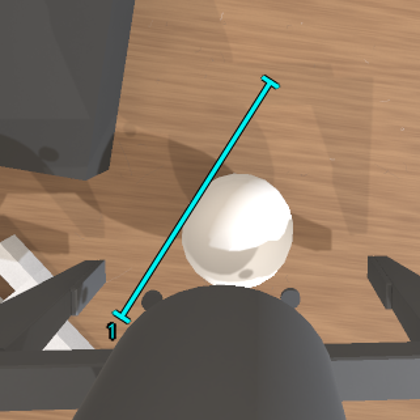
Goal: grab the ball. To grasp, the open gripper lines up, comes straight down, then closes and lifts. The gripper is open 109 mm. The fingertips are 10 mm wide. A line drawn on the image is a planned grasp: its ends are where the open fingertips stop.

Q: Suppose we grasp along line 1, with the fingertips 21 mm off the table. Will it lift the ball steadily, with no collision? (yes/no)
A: no
